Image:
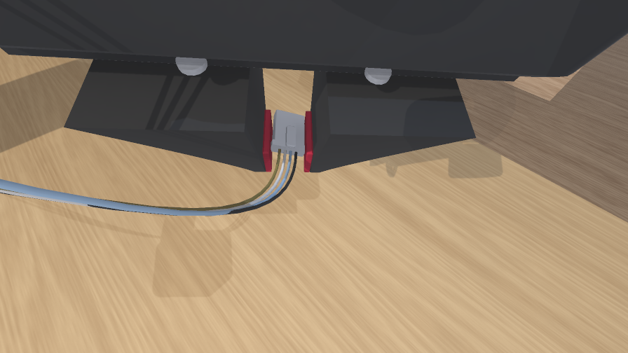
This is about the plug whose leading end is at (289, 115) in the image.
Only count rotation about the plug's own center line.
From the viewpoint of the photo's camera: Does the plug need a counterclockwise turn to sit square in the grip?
Yes
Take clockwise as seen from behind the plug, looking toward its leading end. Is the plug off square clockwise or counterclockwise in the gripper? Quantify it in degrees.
16.2 degrees clockwise
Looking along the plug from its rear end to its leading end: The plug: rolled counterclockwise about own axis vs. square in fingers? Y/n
No
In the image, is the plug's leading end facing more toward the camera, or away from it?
Away
